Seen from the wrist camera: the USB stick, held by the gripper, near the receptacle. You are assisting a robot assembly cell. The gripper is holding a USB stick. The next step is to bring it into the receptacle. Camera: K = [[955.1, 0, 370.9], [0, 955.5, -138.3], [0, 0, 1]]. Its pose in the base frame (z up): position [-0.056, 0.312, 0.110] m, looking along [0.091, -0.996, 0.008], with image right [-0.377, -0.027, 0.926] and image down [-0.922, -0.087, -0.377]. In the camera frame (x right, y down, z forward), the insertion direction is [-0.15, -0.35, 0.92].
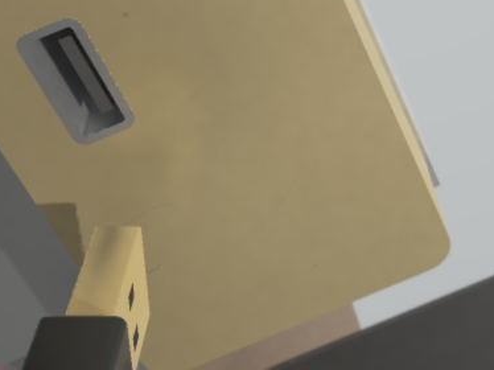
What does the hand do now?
Swing the USB stick's back end 7 deg right and 4 deg towards the camera, pivoting on its tip. Roll it 21 deg counterclockwise, as seen from its back end. Move the USB stick 8 mm left and 16 mm towards the camera. Then push it straight in.

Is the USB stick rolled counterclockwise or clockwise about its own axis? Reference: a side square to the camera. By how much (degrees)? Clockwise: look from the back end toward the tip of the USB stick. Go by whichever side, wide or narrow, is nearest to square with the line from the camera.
Counterclockwise, 17 deg

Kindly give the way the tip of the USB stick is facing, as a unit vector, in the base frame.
[0.45, -0.88, 0.15]

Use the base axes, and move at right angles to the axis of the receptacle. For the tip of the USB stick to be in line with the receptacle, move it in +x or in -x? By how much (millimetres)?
+x, 16 mm

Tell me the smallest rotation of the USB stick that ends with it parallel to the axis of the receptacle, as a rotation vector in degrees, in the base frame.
[7, 4, 1]
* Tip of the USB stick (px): x=123, y=270
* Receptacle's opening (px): x=77, y=83
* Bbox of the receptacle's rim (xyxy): [25, 25, 126, 137]
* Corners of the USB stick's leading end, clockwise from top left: x=95, y=224, x=141, y=224, x=150, y=314, x=106, y=314
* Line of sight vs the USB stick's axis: 47 deg
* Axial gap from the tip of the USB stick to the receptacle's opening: 7 mm
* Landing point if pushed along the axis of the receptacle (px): x=129, y=221
